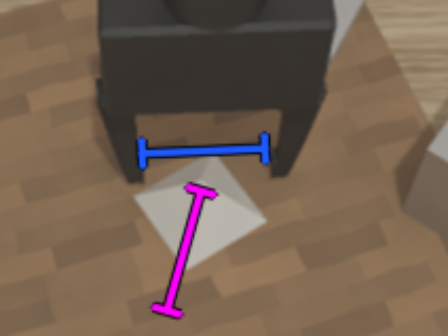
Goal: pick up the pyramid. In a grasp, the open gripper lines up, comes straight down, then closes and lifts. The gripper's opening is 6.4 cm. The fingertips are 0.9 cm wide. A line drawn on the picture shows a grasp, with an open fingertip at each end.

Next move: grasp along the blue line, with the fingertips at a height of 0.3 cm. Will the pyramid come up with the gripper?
No.
